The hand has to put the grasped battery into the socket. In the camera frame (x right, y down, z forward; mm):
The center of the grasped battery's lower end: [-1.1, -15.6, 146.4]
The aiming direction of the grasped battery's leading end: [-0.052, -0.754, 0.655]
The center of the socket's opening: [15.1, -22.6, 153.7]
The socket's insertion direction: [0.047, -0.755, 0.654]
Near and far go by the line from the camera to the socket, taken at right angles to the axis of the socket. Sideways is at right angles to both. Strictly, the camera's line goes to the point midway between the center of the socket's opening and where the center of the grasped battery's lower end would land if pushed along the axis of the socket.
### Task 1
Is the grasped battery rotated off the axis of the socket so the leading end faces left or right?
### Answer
left
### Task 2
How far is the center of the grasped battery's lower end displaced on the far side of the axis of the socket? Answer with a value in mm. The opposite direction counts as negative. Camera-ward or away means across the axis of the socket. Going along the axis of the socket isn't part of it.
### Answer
-1.3
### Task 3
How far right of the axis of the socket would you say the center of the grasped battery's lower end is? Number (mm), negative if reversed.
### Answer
-15.6
